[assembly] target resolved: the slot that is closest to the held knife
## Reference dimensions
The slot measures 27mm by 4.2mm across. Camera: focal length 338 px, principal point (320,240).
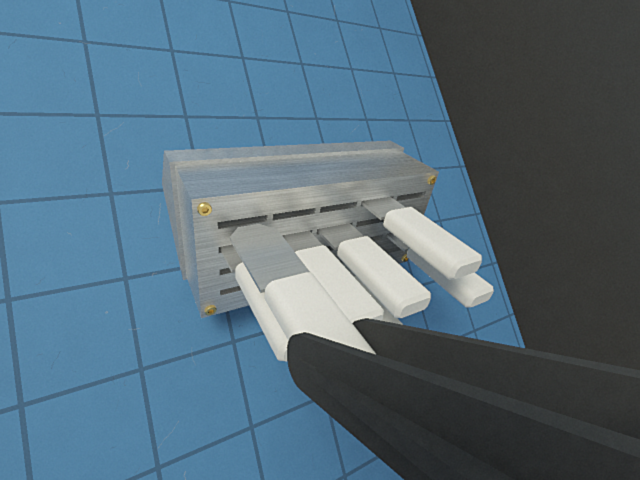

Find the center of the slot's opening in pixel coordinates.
(243,221)
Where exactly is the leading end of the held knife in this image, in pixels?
(248,226)
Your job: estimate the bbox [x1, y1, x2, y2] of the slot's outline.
[217, 214, 267, 229]
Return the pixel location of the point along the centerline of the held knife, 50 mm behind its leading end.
(289,286)
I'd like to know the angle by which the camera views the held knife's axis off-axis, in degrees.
37°
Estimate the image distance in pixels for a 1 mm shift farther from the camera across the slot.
1.5
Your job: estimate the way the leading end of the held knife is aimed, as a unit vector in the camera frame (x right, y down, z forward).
[-0.49, -0.53, 0.69]
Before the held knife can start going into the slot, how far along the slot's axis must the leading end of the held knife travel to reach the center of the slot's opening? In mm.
4.4 mm
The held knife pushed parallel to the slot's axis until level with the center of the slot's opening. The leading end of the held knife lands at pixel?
(245,222)
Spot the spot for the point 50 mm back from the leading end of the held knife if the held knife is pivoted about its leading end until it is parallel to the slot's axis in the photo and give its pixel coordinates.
(289,286)
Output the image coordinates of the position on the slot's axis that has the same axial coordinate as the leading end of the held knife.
(246,226)
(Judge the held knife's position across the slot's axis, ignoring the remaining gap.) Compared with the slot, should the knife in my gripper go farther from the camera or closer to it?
It should go closer to the camera.
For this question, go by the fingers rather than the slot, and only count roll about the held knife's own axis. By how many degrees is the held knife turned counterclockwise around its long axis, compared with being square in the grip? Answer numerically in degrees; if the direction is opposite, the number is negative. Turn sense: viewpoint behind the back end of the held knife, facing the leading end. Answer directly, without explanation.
9
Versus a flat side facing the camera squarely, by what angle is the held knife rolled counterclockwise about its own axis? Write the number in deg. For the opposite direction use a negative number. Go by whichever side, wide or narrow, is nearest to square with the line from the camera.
-29
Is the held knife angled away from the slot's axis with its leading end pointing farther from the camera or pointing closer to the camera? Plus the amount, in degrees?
0°
